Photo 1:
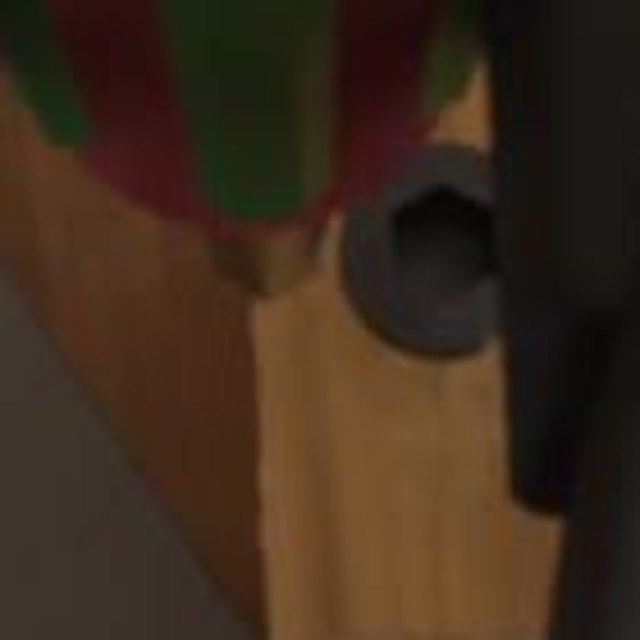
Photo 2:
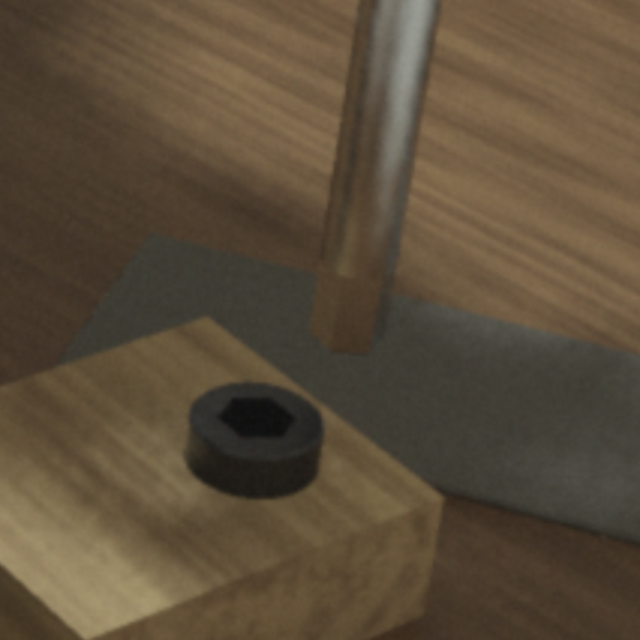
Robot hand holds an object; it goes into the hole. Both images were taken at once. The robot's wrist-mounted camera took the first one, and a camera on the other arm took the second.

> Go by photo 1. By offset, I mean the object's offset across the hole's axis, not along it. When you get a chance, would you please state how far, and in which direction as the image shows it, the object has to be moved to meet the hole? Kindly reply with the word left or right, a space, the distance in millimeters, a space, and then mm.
right 12.5 mm

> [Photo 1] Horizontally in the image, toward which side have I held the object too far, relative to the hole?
The left.

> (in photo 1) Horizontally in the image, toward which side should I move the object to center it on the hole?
The right.

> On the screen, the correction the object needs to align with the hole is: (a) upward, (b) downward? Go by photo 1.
(a) upward

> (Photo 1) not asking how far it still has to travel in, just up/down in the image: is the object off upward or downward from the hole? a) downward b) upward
a

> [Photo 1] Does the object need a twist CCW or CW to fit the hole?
It needs a 4° twist CCW.
